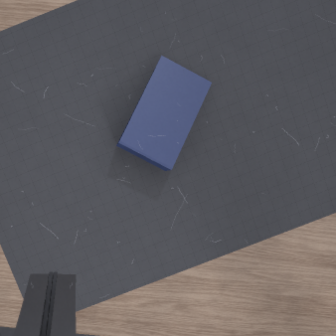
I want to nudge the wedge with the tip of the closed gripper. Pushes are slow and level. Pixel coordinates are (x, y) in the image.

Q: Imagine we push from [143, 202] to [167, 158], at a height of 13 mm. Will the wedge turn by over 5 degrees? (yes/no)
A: yes
